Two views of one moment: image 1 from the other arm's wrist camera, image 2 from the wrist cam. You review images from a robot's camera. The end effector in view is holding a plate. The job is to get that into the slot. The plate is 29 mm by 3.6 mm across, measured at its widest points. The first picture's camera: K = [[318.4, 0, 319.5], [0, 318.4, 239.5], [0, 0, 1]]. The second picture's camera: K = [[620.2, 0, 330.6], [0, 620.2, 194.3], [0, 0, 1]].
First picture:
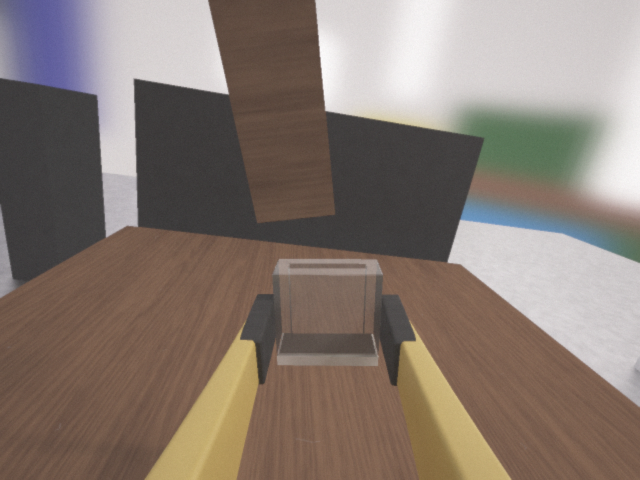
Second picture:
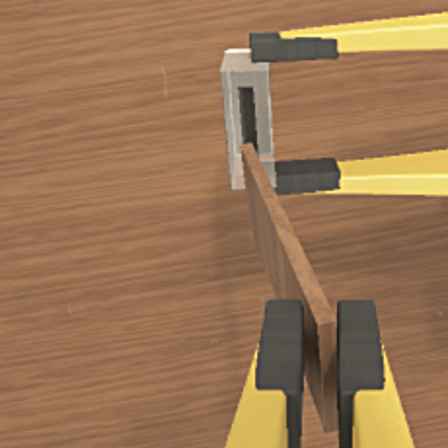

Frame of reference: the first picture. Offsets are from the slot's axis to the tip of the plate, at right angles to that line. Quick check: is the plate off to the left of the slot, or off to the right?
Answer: It's off to the left.

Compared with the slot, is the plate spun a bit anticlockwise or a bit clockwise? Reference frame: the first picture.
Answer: anticlockwise

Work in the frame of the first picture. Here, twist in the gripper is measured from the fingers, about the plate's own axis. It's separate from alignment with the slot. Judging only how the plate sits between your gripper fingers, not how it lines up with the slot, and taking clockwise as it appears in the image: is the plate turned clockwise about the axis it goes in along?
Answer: No

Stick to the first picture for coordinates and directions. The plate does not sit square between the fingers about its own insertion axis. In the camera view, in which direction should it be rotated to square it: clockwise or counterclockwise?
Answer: Clockwise

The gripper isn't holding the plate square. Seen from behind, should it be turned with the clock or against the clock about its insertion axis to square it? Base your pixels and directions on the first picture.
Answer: It should be turned with the clock.

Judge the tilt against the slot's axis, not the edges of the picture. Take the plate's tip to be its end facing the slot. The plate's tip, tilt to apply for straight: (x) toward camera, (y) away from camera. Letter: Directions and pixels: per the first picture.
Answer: x

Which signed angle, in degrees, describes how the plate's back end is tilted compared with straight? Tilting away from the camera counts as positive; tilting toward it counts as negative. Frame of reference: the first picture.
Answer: -10°

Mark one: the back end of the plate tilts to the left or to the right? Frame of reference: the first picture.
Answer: left
